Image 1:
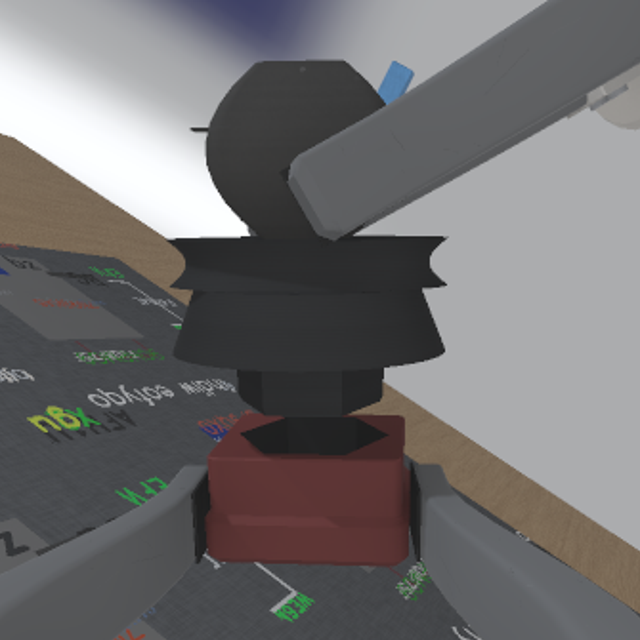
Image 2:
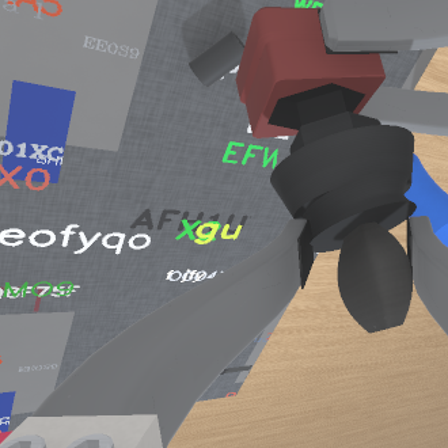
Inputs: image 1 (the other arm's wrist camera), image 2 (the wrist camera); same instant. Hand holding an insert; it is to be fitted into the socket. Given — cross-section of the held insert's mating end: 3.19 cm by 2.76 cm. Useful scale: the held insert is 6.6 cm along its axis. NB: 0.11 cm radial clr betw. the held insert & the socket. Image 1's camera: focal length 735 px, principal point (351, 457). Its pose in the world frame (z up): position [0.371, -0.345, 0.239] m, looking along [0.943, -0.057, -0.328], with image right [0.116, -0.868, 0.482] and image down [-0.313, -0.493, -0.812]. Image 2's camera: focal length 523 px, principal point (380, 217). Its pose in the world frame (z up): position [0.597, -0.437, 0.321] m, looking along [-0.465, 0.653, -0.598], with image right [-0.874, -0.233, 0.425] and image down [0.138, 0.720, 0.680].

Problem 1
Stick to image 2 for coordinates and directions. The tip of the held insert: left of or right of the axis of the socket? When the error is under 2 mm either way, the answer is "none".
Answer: Right

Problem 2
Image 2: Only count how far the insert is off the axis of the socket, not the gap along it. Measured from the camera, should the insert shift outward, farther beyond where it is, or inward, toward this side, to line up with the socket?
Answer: Inward

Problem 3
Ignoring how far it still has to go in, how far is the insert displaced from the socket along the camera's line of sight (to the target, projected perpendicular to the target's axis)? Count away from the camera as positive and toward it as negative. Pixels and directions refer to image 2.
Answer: +1 mm

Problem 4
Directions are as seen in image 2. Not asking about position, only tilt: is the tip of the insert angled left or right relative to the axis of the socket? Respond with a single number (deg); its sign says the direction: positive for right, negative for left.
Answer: 0

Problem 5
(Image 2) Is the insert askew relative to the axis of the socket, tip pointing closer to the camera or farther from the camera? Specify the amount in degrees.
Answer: 0°
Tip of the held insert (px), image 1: (310, 400)
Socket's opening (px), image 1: (313, 434)
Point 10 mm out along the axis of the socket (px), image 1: (312, 391)
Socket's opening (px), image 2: (316, 109)
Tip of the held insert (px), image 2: (333, 132)
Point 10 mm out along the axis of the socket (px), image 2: (323, 136)
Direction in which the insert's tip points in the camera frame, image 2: [-0.26, -0.95, 0.20]
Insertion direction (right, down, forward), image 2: [-0.25, -0.95, 0.20]
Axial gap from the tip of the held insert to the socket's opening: 9 mm
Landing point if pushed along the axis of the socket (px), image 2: (327, 108)
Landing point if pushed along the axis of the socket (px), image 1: (311, 439)

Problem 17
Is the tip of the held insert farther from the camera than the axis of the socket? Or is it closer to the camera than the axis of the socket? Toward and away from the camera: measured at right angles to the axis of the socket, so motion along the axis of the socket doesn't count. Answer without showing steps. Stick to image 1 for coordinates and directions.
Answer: Closer

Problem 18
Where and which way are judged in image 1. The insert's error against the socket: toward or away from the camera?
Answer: Toward
